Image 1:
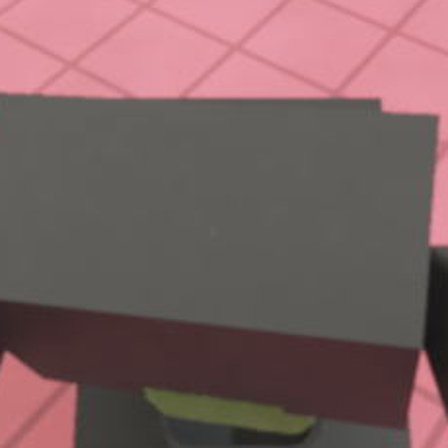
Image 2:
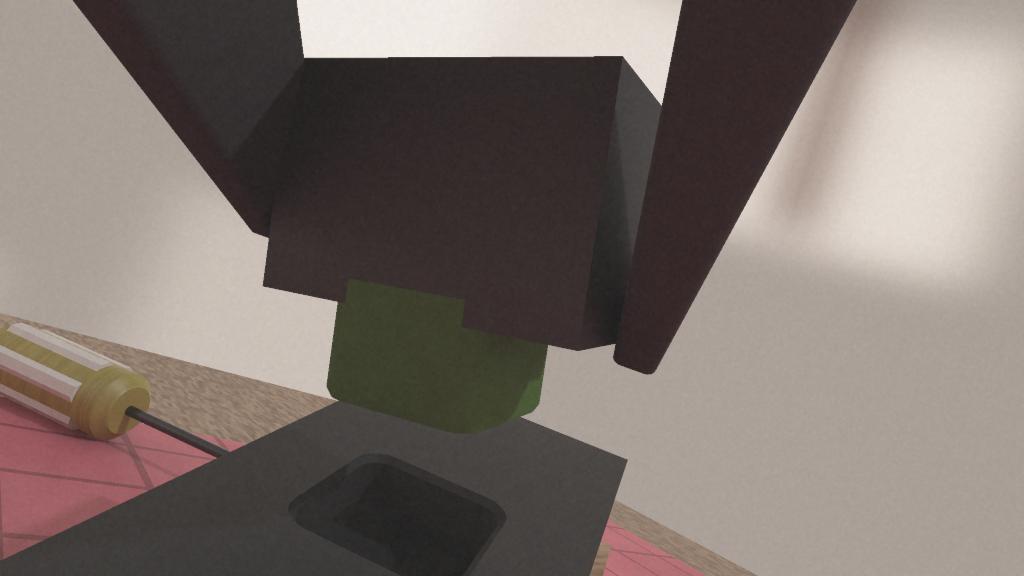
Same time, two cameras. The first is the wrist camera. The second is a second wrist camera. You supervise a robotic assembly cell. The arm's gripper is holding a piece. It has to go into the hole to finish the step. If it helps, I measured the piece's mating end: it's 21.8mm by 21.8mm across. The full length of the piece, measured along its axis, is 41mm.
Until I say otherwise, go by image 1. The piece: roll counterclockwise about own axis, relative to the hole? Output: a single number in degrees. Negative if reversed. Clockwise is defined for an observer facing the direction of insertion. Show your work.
Across its tip, its midline runs from (170, 337) to (320, 355)
Matched to the hole, that would run from (168, 349) to (321, 342)
So it's rolled about 10° clockwise
So: -10
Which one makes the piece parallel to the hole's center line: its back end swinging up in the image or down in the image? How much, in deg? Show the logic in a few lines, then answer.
Tip at (243, 346)
30 mm back along its center line: (203, 253)
If it were straight, that would be at (254, 277)
The difference has a component of 25.0 px up in the image
At about 9.47 px/mm, that's 25.0 / 9.47 = 2.6 mm
Its back end leans asin(2.6 / 30) = 5° that way, so its tip points down in the image
So: Down, 5°
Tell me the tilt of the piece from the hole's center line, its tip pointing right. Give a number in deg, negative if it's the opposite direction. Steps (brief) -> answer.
Tip at (243, 346)
30 mm back along its center line: (203, 253)
If it were straight, that would be at (254, 277)
The difference has a component of 50.9 px left
At about 10.0 px/mm, that's 50.9 / 10.0 = 5.1 mm
Its back end leans asin(5.1 / 30) = 10° that way, so its tip points right
So: 10
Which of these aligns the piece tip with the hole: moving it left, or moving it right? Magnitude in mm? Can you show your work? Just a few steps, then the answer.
Tip at (243, 346), hole at (240, 370)
Gap along the axis ≈ 15.9 mm
Pushed straight in, it lands at (240, 370)
Its miss has a component of 0.2 px right
Scale that way ≈ 6.53 px/mm
Offset = 0.2 / 6.53 = 0.0 mm
So: 0.0 mm
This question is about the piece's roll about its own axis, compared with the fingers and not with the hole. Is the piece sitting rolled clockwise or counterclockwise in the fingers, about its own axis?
Clockwise
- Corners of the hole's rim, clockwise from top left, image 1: (168, 300), (309, 300), (316, 445), (165, 445)
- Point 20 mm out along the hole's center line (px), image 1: (244, 339)
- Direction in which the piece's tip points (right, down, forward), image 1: [0.17, 0.43, 0.89]
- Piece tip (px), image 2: (436, 402)
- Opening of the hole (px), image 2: (405, 511)
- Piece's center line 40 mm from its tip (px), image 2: (480, 93)
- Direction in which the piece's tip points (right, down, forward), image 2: [-0.15, 0.99, 0.04]
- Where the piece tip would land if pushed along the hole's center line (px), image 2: (406, 510)
